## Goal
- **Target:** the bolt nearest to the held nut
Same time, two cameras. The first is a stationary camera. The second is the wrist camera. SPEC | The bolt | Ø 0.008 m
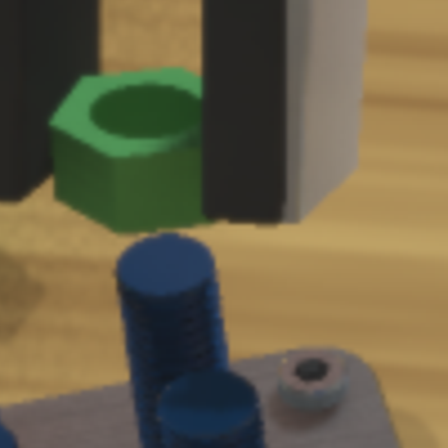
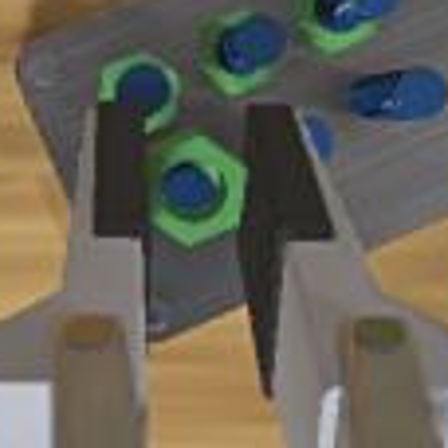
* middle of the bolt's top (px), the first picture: [164, 263]
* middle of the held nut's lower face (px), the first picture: [152, 191]
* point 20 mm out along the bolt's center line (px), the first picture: [135, 57]
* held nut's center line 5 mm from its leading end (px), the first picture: [148, 132]
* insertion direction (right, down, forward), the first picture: [0.00, 0.65, 0.76]
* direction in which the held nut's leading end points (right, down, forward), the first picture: [-0.03, 0.78, 0.63]
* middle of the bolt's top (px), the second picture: [190, 194]
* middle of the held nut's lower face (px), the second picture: [190, 178]
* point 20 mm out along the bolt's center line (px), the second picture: [202, 204]
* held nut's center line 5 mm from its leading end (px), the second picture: [192, 187]
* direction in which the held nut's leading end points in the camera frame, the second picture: [-0.01, -0.12, 0.99]
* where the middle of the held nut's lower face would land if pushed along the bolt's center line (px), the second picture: [185, 175]
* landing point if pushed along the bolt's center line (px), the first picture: [165, 287]
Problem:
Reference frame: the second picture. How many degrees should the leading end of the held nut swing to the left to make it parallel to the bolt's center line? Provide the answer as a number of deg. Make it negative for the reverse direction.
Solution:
0.7
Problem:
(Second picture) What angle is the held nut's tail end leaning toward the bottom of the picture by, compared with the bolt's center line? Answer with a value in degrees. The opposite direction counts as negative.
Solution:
10.8
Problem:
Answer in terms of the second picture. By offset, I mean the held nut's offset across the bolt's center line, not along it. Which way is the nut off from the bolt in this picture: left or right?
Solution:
left
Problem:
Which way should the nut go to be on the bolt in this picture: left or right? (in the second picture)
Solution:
right
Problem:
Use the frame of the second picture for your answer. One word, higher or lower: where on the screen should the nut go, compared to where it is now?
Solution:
lower
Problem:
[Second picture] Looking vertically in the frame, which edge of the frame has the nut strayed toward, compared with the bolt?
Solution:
The top edge
